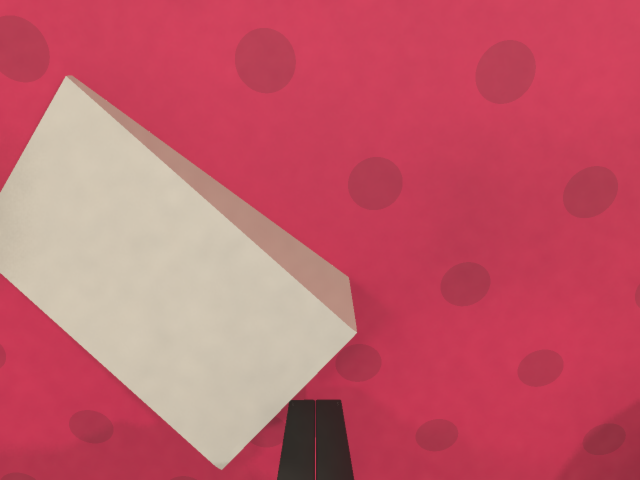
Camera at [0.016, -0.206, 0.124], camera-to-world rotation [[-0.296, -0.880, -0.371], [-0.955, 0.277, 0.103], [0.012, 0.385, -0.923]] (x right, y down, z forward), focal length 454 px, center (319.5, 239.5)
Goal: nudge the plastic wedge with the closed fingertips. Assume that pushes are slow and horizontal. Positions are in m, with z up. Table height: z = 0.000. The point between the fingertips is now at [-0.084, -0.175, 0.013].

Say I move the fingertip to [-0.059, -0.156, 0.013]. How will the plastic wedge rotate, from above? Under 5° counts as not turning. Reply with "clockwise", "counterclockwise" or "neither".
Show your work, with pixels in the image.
The push goes from [315, 412] to [230, 367].
In the image, it goes mostly left.
The center of mass is at [194, 300]. Projected to the push's height, it's at [192, 305].
The push's line passes below the center of mass.
Pushing left, below the center of mass, turns it clockwise.
Answer: clockwise
